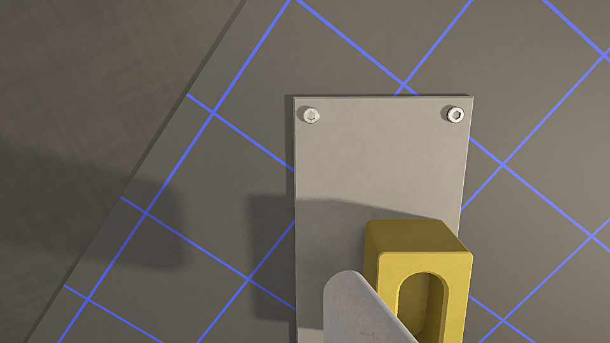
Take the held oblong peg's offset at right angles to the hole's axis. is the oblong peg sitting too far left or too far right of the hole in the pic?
too far left
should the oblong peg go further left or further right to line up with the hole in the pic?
further right
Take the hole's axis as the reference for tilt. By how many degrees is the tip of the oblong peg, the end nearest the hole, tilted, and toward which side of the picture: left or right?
16.9° to the left
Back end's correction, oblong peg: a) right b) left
b
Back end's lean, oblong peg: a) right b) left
a
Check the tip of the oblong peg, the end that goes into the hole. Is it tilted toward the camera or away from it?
Toward the camera
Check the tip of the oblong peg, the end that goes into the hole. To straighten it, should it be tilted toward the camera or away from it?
Away from it
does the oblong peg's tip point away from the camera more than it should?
no
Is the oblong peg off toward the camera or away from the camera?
toward the camera
